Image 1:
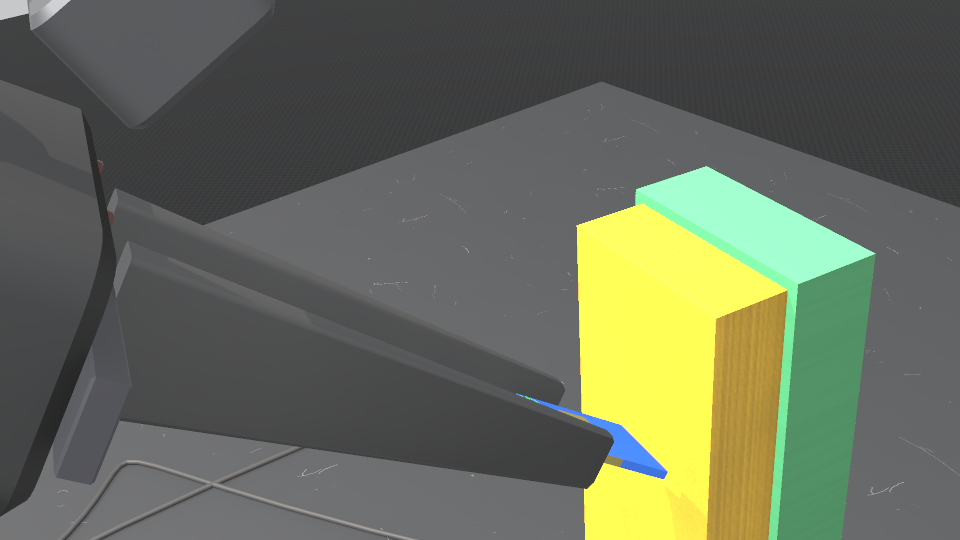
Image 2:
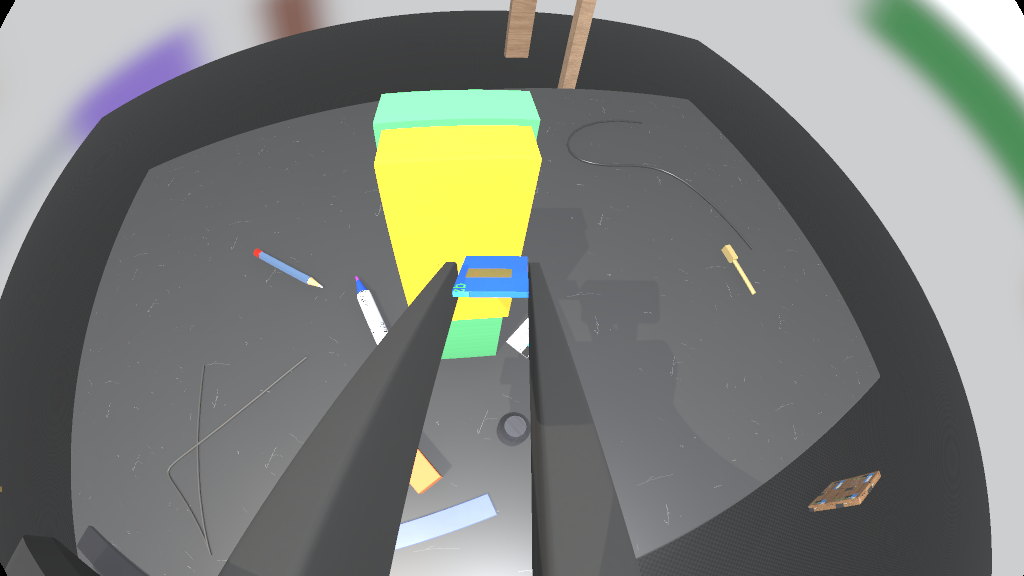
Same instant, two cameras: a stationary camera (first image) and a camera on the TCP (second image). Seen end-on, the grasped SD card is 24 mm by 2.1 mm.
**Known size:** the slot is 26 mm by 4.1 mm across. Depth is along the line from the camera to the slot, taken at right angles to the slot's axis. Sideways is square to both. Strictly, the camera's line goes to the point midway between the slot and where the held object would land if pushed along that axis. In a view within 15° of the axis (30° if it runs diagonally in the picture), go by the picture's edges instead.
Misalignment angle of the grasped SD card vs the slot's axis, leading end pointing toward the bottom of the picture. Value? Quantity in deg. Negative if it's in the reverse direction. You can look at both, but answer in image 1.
31
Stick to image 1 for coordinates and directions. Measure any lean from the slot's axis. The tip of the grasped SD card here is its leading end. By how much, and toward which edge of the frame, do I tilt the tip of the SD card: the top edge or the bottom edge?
31° toward the top edge
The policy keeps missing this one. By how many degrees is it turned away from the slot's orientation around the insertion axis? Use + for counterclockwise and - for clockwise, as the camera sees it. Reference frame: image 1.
4°
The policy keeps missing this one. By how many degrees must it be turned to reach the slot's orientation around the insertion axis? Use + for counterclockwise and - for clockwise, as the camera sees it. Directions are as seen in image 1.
-4°
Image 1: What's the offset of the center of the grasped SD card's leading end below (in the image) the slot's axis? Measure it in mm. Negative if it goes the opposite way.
-3.7
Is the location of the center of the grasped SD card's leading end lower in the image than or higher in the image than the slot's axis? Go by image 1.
higher
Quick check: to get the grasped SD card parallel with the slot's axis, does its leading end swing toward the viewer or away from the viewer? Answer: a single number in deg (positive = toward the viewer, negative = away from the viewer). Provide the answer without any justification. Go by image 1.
16
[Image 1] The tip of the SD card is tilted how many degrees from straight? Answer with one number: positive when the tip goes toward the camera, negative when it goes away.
-16°
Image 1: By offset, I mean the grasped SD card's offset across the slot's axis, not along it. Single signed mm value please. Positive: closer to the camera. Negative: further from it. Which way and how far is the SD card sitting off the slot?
18.9
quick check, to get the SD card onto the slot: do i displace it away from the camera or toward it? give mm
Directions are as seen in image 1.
away from the camera, 18.9 mm
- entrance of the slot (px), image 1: (648, 465)
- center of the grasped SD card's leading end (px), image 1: (642, 451)
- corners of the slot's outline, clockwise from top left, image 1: (619, 433), (680, 486), (680, 499), (619, 445)
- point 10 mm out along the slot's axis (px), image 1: (617, 479)
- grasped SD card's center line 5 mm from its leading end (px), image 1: (626, 446)
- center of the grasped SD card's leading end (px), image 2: (496, 258)
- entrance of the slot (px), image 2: (467, 263)
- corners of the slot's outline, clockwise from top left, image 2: (437, 261), (497, 258), (496, 264), (438, 267)
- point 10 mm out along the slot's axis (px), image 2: (469, 282)
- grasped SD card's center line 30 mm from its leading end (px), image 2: (490, 291)
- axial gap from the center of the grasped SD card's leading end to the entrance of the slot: 10.0 mm
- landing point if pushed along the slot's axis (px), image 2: (493, 238)
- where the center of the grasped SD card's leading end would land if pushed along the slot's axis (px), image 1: (675, 436)
